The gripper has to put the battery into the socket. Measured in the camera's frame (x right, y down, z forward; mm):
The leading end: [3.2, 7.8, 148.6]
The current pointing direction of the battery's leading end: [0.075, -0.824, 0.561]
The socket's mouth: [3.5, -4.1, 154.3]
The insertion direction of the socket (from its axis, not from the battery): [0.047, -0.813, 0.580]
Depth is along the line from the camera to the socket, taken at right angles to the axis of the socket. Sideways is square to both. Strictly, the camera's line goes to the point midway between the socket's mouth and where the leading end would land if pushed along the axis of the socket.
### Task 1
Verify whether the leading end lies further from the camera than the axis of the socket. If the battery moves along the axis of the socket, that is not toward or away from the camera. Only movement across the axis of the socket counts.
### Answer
Yes
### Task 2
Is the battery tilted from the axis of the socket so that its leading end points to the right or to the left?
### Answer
Right
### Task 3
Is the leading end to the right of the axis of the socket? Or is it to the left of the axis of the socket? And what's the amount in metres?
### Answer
Right, 0.0004 m
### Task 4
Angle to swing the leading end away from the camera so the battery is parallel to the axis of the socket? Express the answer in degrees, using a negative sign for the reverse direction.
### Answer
+1
